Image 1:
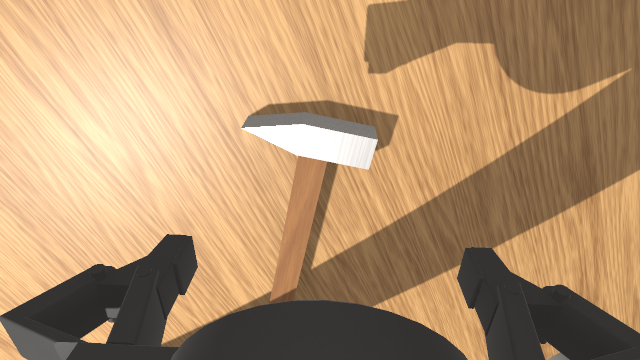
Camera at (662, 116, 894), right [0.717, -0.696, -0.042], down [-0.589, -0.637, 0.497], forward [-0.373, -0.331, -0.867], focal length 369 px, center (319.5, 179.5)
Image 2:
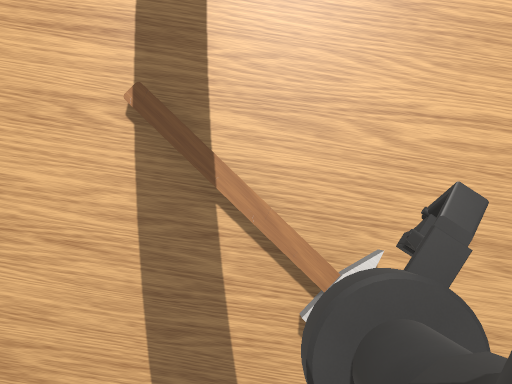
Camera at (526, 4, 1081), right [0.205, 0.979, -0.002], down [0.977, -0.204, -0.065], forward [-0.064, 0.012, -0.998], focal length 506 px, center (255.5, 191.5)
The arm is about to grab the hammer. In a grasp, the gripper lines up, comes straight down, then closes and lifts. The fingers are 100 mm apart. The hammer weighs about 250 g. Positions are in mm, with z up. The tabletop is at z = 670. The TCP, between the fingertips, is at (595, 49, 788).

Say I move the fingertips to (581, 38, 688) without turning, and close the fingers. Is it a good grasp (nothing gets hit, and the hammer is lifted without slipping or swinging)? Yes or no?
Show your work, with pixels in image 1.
Open fingertips: (249, 168) and (406, 174)
Their height above the table: 18 mm
Way in: clear.
The fingers overlap it by 3 mm from their tips.
They meet a corner or a slope.
That's too steep for friction to hold.
Answer: No

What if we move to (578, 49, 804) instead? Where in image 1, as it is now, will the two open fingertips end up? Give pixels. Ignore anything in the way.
(152, 306) and (433, 320)

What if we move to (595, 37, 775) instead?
(228, 247) and (468, 258)

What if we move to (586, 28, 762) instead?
(240, 249) and (455, 258)

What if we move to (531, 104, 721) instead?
(86, 174) and (267, 181)

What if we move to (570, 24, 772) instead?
(218, 287) and (435, 297)

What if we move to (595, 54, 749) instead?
(216, 190) and (431, 198)
